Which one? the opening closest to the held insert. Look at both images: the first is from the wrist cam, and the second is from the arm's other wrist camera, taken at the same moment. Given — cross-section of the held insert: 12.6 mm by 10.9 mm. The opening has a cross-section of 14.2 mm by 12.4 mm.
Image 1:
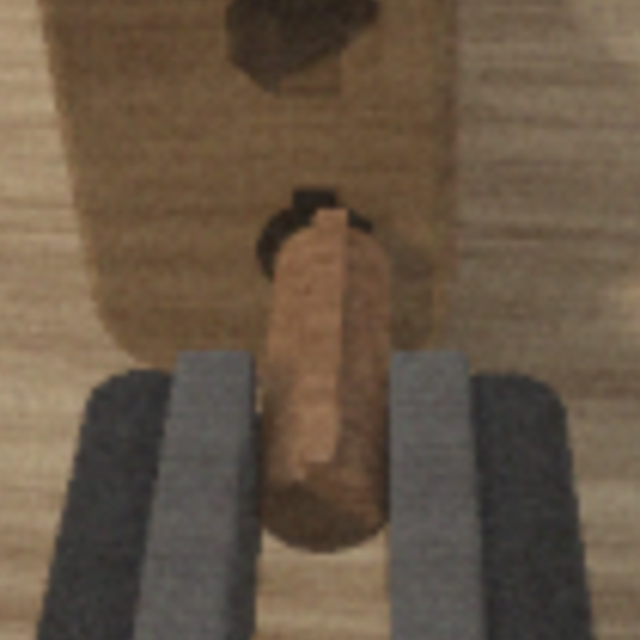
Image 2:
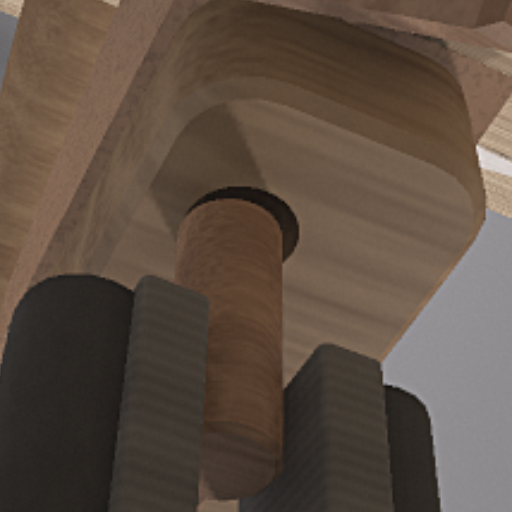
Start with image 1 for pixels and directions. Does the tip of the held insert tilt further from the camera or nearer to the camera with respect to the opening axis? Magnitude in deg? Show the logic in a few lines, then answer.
Tip at (332, 264)
30 mm back along its center line: (320, 503)
If it were straight, that would be at (322, 504)
The difference has a component of 0.3 px nearer to the camera
At about 8.03 px/mm, that's 0.3 / 8.03 = 0.0 mm
Its rear end leans asin(0.0 / 30) = 0° that way
Answer: 0°
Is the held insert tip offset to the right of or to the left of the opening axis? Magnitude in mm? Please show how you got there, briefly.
Tip at (332, 264), opening at (319, 252)
Gap along the axis ≈ 1.5 mm
Pushed straight in, it lands at (333, 254)
Its miss has a component of 13.9 px to the right
Scale that way ≈ 10.29 px/mm
Offset = 13.9 / 10.29 = 1.4 mm
Answer: right, 1.4 mm
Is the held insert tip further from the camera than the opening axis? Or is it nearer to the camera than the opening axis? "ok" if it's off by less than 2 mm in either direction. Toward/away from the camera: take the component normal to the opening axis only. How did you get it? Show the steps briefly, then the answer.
Image 1: tip at (332, 264), opening at (319, 252)
Image 2: tip at (230, 235), opening at (240, 232)
Let g be the gap along the axis, d the offset away from image 1's camera, and s the offset to the right in image 1
s ≈ 1.3 mm
In image 1 it looks 1.1 mm out along the axis: 0.64 g + 0.77 d - 0.01 s = 1.1
In image 2 it looks 0.3 mm out along the axis: 0.64 g - 0.67 d - 0.37 s = 0.3
Solving: g = 1.5 mm, d = 0.2 mm
Answer: ok
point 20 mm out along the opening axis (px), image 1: (311, 400)
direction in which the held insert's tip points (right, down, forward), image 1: [0.00, -0.51, 0.86]
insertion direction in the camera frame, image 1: [0.00, -0.51, 0.86]
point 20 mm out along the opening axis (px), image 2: (236, 368)
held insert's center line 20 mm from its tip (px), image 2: (224, 373)
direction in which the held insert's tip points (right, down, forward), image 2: [0.00, -0.52, 0.86]
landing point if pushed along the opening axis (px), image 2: (230, 226)
